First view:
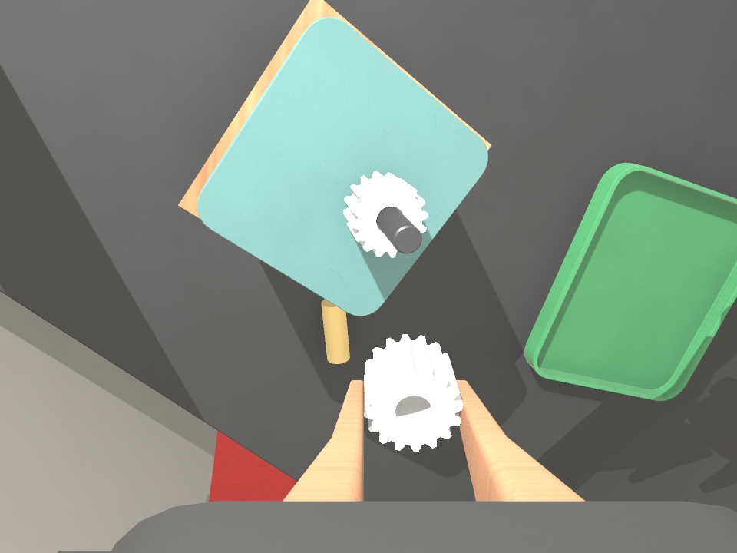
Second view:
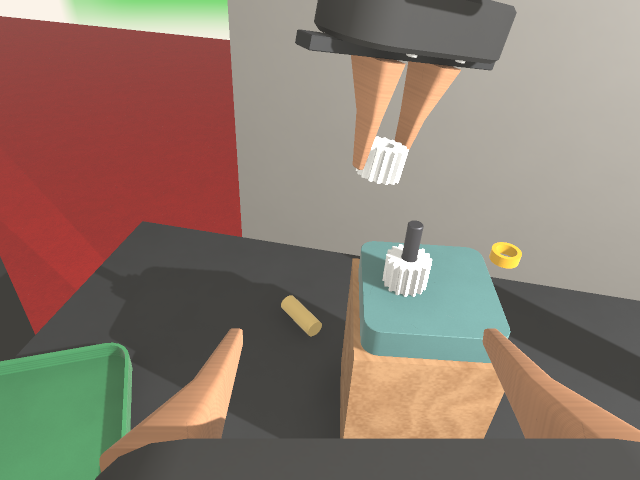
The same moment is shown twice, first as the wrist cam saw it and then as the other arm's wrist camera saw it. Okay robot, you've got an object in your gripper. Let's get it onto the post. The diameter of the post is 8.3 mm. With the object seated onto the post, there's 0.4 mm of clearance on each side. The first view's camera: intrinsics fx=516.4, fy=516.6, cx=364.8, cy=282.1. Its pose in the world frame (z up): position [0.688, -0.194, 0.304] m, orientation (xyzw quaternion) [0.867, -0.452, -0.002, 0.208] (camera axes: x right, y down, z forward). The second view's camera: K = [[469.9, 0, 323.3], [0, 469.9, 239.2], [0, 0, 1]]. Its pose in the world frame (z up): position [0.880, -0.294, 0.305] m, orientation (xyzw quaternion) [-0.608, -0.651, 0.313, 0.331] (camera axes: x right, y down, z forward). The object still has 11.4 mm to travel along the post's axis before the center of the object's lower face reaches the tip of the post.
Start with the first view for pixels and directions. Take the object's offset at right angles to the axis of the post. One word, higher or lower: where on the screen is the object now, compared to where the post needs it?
lower
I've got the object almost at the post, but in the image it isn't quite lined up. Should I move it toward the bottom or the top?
top
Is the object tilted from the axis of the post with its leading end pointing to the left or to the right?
Right
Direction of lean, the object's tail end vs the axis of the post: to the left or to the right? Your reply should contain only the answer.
Left
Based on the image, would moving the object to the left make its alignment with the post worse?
Yes
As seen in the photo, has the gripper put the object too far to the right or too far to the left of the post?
It has put it too far to the left.
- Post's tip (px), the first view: [408, 240]
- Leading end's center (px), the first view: [407, 373]
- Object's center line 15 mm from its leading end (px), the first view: [412, 404]
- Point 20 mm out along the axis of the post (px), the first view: [429, 264]
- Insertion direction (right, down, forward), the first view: [-0.18, -0.36, 0.91]
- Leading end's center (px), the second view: [377, 175]
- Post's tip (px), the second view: [415, 224]
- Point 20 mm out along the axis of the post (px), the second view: [422, 190]
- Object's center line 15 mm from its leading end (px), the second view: [384, 149]
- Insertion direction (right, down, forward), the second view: [-0.05, 0.81, 0.59]
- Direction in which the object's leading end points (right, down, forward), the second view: [-0.21, 0.84, 0.49]
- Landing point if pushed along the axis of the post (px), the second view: [375, 193]
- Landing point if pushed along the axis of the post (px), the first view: [398, 353]
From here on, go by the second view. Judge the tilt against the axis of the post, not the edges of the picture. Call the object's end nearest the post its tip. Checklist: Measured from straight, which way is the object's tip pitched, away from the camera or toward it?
The tip is pitched 7° toward the camera.
